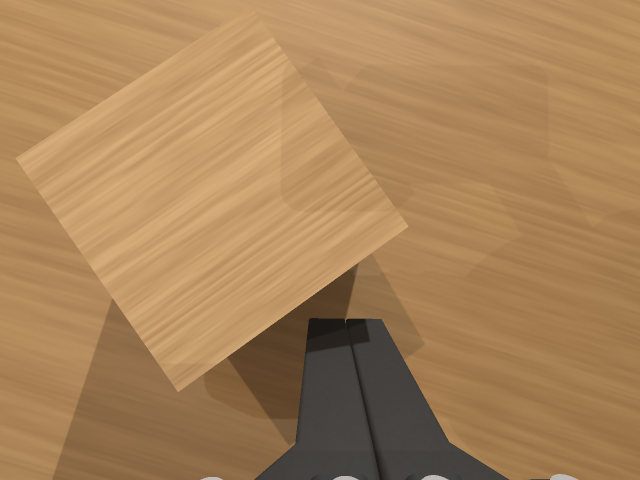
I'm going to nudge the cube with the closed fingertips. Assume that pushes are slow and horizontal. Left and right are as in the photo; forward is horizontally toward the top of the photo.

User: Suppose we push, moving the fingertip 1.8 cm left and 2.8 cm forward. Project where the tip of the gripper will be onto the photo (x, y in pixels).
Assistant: [274, 249]

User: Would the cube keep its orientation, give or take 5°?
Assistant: Yes

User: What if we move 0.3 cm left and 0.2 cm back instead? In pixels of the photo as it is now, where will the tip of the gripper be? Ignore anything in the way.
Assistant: [330, 369]

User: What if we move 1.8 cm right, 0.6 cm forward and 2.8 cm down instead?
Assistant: [387, 319]

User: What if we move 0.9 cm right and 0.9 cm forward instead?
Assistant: [378, 324]
